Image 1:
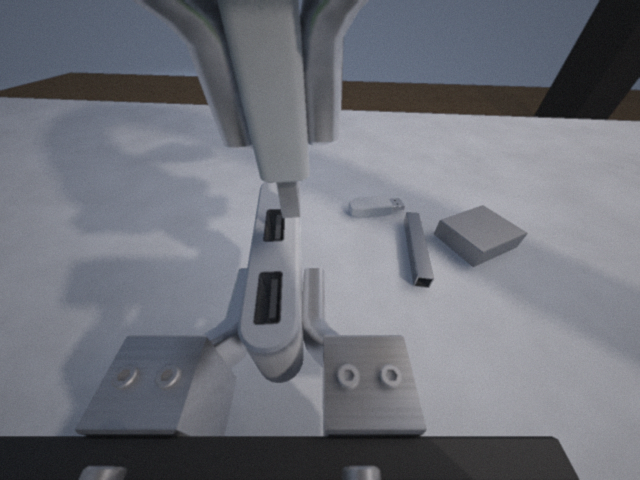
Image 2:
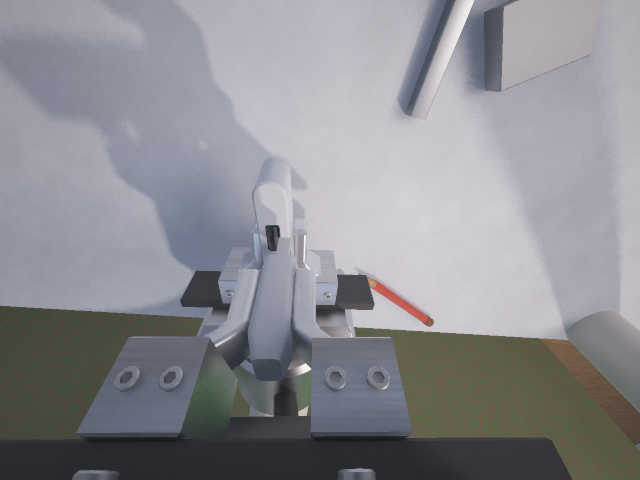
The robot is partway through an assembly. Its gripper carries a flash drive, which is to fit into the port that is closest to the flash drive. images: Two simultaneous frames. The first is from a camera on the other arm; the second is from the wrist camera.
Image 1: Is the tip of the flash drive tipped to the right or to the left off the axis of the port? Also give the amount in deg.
2° right
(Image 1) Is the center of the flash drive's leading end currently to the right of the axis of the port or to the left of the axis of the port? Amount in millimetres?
5.4 mm right
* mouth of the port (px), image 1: x=274, y=224
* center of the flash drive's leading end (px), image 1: x=292, y=202
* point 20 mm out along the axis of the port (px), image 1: x=263, y=159
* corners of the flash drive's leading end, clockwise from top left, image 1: x=284, y=189, x=300, y=188, x=300, y=217, x=282, y=219
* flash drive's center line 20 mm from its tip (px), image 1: x=281, y=125
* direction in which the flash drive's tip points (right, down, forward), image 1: [0.03, 0.66, 0.75]
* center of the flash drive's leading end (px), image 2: x=285, y=249
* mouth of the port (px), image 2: x=273, y=238
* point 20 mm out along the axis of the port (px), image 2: x=267, y=274
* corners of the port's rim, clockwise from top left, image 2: x=265, y=226, x=278, y=225, x=281, y=249, x=269, y=250
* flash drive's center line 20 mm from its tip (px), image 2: x=279, y=290
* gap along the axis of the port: 7.4 mm
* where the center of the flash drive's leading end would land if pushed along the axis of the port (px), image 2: x=287, y=237
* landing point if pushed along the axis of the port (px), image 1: x=294, y=223
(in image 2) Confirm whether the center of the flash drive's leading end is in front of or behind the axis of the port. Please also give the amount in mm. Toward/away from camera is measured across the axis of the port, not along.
1.2 mm in front
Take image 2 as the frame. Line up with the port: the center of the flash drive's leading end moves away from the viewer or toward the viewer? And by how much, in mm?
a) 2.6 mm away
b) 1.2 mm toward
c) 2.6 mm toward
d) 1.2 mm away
d
